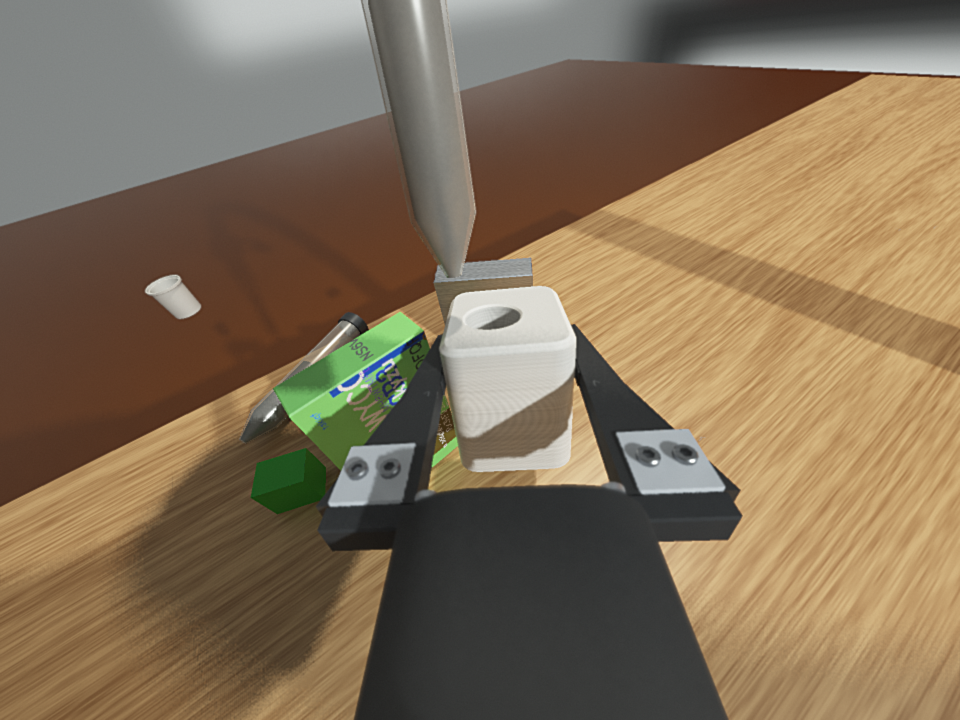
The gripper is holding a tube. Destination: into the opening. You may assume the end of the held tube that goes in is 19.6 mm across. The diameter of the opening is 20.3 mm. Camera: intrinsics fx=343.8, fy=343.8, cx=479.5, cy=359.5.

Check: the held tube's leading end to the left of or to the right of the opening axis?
Left
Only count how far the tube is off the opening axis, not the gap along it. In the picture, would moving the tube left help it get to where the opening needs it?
No
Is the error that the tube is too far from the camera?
No
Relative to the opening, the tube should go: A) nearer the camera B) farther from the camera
B
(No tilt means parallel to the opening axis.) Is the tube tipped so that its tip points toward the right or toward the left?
Its tip points toward the right.
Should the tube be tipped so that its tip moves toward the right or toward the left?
Its tip should move toward the left.
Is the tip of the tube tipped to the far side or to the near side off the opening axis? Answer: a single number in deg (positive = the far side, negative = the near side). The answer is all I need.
-3
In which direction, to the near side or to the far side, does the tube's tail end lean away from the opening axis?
Far side
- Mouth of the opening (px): [492, 315]
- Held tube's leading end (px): [453, 275]
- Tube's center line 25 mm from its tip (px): [438, 189]
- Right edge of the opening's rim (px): [520, 312]
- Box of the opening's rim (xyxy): [464, 304, 520, 328]
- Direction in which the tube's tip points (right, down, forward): [0.14, 0.87, 0.47]
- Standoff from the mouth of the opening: 17.7 mm
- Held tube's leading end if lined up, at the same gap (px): [487, 267]
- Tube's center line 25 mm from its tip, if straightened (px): [441, 189]
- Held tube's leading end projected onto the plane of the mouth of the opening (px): [461, 325]
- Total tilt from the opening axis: 4°
